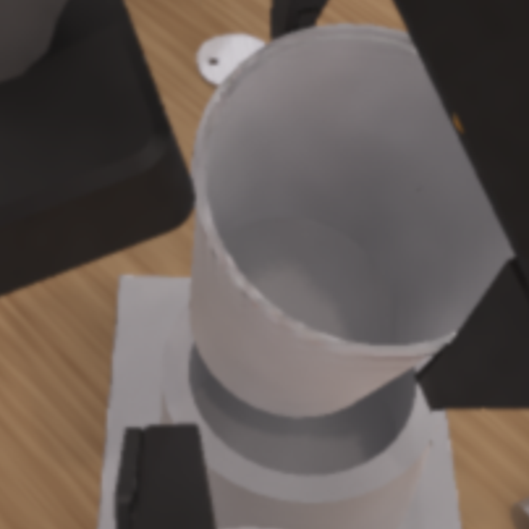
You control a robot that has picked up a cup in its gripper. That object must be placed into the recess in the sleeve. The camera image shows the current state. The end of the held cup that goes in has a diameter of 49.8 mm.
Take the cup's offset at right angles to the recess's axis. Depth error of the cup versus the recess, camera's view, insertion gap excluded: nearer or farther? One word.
farther
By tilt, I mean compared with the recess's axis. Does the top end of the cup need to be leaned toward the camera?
No
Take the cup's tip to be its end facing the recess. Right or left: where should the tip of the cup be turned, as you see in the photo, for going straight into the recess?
right
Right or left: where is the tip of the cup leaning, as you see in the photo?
left
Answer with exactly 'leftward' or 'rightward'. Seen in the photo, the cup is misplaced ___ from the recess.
leftward
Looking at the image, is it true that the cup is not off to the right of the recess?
Yes
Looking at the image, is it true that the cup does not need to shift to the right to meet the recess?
No
